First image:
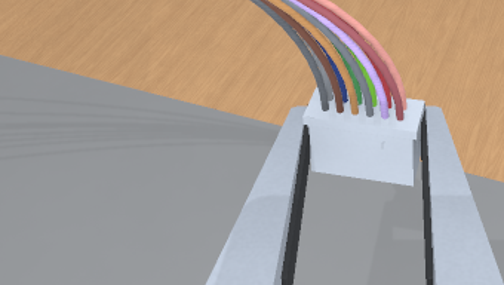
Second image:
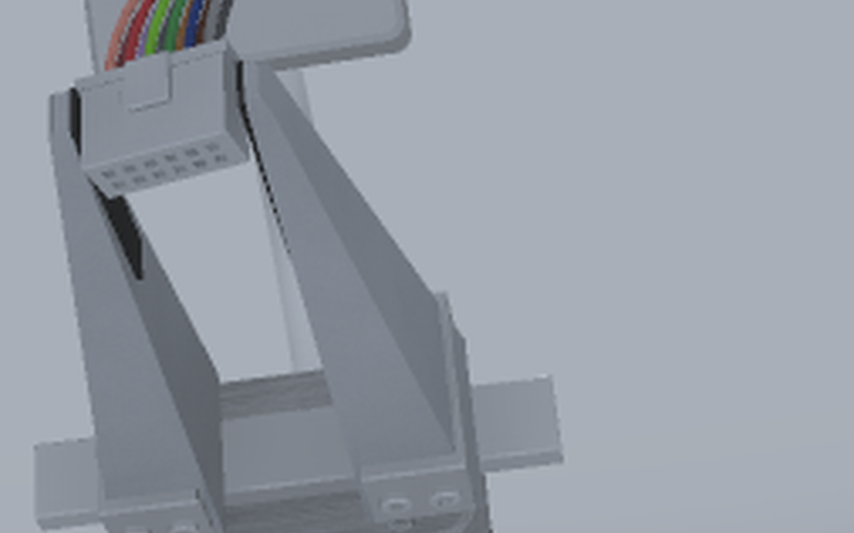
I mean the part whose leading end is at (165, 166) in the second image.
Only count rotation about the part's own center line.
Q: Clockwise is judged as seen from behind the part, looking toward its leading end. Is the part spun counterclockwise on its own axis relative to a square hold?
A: no
